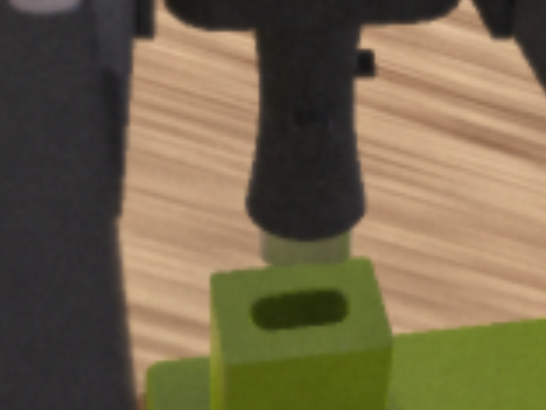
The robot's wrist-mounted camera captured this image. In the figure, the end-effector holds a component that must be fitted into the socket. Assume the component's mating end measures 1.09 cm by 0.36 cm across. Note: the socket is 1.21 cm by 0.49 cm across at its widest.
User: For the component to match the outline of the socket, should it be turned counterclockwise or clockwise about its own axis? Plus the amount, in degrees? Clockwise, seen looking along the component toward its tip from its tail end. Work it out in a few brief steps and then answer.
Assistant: Across its tip, its midline runs from [261, 254] to [349, 251]
Matched to the socket, that would run from [261, 258] to [348, 247]
So it's rolled about 6° clockwise
Final answer: Counterclockwise, 6°

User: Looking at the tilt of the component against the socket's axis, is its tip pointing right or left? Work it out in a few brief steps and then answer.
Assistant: Tip at [305, 252]
30 mm back along its center line: [307, 58]
If it were straight, that would be at [314, 55]
The difference has a component of 7.7 px left
At about 9.74 px/mm, that's 7.7 / 9.74 = 0.8 mm
Its tail end leans asin(0.8 / 30) = 2° that way, so its tip points right
Final answer: Right
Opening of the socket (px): [299, 308]
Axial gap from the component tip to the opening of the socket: 11.8 mm
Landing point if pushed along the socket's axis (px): [302, 319]
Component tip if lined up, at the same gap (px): [302, 242]
